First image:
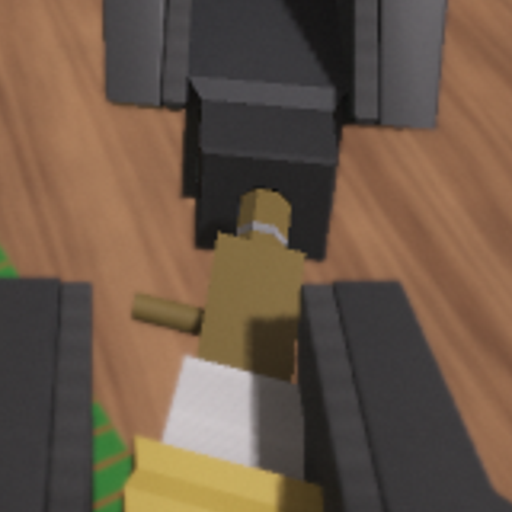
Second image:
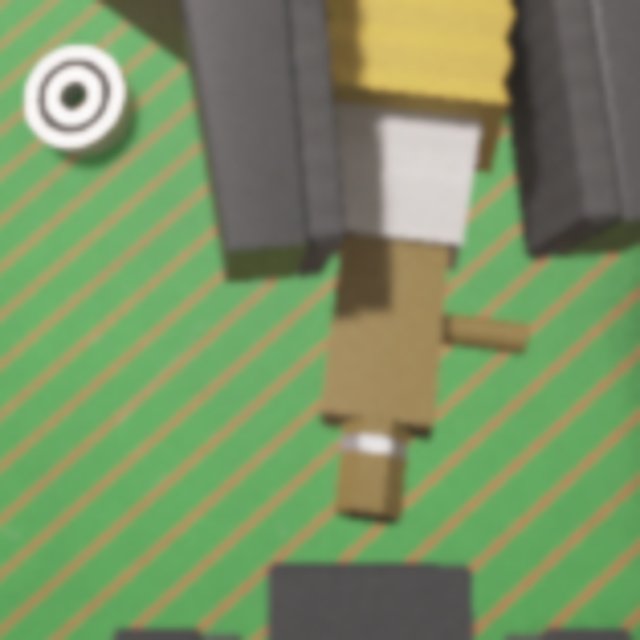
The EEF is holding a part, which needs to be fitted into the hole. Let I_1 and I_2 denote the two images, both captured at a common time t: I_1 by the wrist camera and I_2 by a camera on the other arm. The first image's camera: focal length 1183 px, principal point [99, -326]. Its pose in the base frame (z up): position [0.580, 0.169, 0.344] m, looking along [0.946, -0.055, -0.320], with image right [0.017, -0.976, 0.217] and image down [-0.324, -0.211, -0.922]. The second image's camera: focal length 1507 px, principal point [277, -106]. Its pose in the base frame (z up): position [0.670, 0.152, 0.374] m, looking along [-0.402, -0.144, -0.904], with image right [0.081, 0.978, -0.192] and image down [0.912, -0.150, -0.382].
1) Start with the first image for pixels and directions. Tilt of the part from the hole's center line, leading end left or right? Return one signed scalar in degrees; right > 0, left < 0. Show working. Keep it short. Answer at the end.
Leading end at [265, 206]
20 mm back along its center line: [237, 418]
If it were straight, that would be at [273, 409]
The difference has a component of 37.0 px left
At about 13.08 px/mm, that's 37.0 / 13.08 = 2.8 mm
Its tail end leans asin(2.8 / 20) = 8° that way, so its leading end points right
=> 8

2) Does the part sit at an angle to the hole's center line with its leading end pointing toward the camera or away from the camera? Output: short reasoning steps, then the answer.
Leading end at [265, 206]
20 mm back along its center line: [237, 418]
If it were straight, that would be at [273, 409]
The difference has a component of 13.8 px away from the camera
At about 9.25 px/mm, that's 13.8 / 9.25 = 1.5 mm
Its tail end leans asin(1.5 / 20) = 4° that way, so its leading end points toward the camera
=> Toward

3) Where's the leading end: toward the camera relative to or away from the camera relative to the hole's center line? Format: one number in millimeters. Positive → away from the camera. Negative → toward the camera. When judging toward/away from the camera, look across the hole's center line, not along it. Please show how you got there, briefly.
The first image: leading end at [265, 206], hole at [263, 208]
The second image: leading end at [367, 517], hole at [364, 567]
Let g be the gap along the axis, d the offset away from the first image's camera, and s the offset to the right in the first image
s ≈ 0.2 mm
In the first image it looks -0.2 mm out along the axis: 0.71 g + 0.71 d = -0.2
In the second image it looks 3.0 mm out along the axis: 1.0 g - 0.04 d + 0.01 s = 3.0
Solving: g = 2.9 mm, d = -3.2 mm
=> -3.2
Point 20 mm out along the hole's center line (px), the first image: [270, 403]
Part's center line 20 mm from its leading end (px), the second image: [396, 224]
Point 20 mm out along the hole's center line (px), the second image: [357, 264]
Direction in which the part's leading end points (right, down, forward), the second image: [-0.13, 0.85, -0.51]
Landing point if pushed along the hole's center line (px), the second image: [368, 564]
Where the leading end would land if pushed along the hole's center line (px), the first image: [264, 182]

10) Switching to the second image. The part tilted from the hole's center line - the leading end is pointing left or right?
Left
